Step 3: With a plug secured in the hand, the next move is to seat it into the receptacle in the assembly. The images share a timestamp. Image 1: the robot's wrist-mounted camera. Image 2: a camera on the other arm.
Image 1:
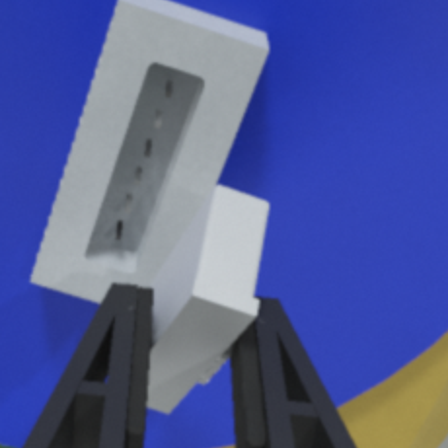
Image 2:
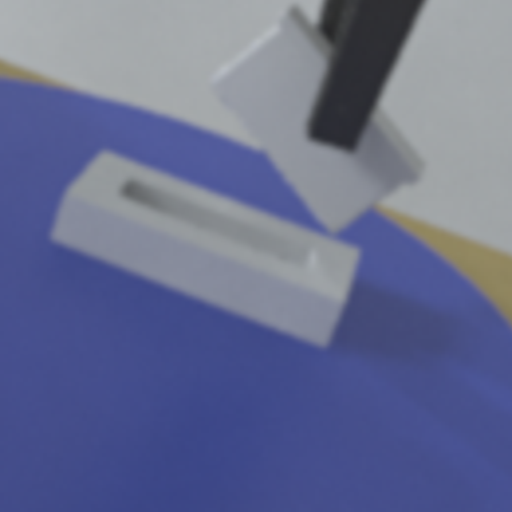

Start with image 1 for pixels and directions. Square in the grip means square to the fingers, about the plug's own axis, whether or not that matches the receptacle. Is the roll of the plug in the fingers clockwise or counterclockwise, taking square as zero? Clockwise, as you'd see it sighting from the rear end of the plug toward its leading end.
clockwise
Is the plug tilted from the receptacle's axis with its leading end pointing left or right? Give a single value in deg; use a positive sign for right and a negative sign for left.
8.8
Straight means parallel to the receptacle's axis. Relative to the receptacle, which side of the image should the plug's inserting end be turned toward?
Left
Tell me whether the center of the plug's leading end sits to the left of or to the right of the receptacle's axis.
right
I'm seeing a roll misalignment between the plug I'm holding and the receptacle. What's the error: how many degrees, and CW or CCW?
2.5° CW
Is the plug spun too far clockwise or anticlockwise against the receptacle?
clockwise
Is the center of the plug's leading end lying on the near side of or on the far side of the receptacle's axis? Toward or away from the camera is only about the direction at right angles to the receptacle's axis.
far side
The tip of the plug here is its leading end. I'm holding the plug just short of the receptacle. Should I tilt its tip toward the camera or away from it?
Away from the camera.
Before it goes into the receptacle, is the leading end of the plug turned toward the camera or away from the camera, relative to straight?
toward
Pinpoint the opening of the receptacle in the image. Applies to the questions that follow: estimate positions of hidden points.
x=142, y=173
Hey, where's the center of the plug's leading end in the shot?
x=201, y=251
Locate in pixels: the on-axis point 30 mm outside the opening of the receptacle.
x=130, y=285
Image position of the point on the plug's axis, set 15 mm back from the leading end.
x=179, y=357
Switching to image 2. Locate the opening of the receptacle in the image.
x=217, y=223
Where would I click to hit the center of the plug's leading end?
x=275, y=153
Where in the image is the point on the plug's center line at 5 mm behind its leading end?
x=301, y=133
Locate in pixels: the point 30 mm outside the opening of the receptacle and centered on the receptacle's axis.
x=287, y=27
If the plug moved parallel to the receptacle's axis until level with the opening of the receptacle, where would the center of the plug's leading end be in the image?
x=254, y=209
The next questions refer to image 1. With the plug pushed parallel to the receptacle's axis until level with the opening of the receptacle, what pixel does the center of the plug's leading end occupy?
x=201, y=219
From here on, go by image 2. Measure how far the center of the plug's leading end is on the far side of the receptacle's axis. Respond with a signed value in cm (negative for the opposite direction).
0.9
